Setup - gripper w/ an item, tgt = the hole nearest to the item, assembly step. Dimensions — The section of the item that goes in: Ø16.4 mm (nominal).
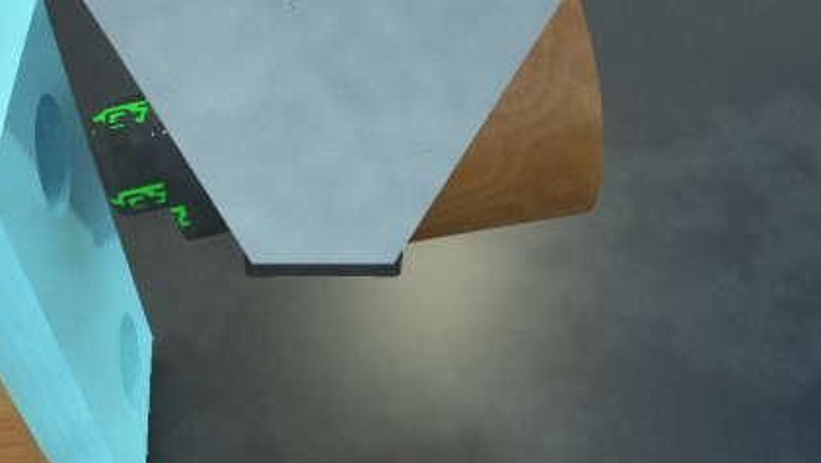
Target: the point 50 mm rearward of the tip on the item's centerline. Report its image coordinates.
[469, 90]

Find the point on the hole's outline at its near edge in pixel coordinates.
[36, 156]

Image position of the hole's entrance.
[53, 154]

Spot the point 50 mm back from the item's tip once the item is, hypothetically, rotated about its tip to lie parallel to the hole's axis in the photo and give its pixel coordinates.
[474, 129]

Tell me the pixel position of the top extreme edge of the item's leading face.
[99, 106]

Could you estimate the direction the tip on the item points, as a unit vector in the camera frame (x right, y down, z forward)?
[-0.98, 0.18, 0.06]

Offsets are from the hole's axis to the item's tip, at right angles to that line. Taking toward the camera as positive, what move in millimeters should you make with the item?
6.5 mm

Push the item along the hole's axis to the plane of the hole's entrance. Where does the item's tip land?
[67, 166]

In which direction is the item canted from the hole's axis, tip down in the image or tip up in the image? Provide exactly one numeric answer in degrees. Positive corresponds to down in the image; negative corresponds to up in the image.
6

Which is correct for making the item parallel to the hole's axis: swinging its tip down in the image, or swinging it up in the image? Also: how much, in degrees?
Up, 6 deg

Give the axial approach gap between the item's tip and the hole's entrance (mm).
6.2 mm
